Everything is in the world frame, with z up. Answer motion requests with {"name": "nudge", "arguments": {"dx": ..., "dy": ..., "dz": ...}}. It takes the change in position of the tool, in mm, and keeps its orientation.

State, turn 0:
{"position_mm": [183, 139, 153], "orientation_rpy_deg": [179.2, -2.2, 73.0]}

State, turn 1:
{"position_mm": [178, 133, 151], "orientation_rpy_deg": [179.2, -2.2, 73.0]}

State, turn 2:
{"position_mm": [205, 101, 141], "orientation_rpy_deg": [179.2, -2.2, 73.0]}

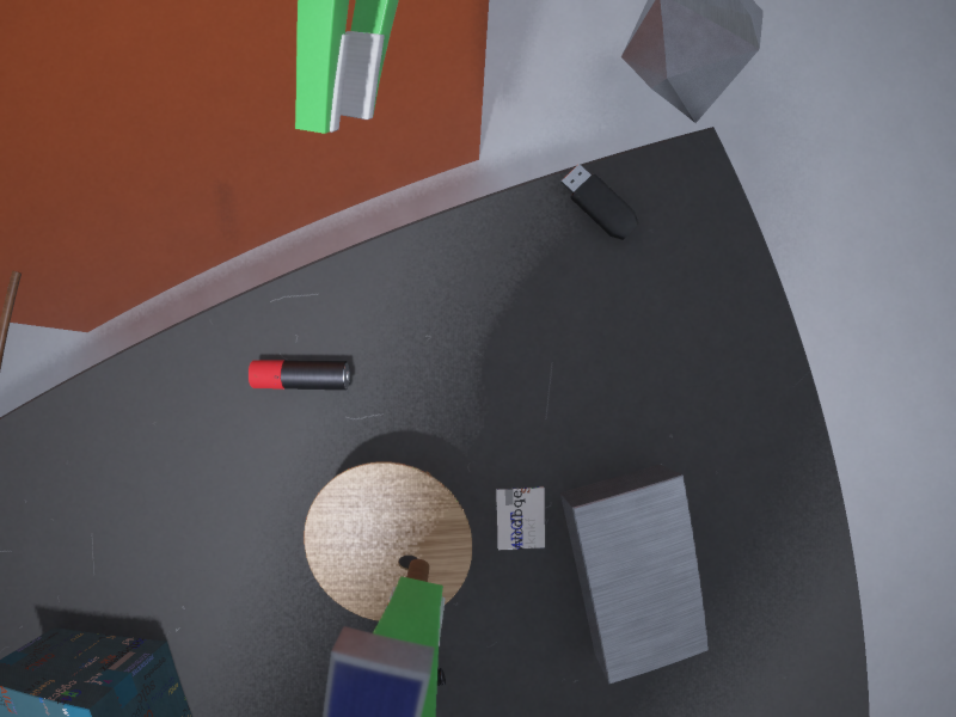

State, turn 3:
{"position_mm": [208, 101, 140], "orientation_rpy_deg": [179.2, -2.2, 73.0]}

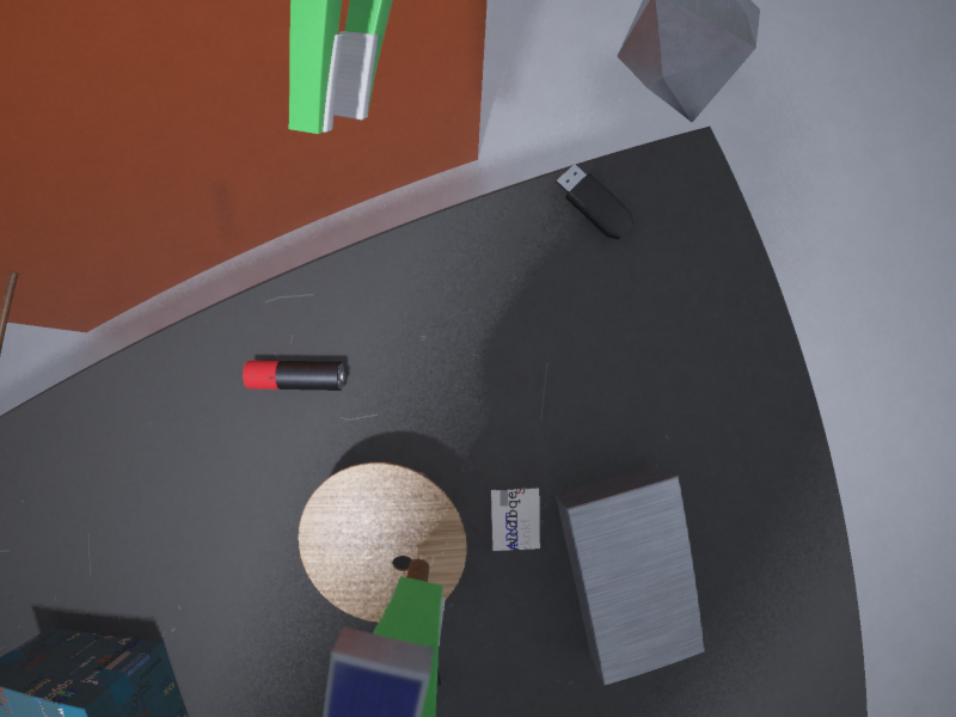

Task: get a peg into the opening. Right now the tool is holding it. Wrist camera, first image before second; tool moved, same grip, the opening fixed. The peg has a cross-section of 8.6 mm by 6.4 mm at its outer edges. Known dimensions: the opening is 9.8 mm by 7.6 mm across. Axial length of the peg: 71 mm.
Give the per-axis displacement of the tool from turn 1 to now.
[30, -32, -11]

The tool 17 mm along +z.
{"name": "nudge", "arguments": {"dx": 0, "dy": 0, "dz": 17}}
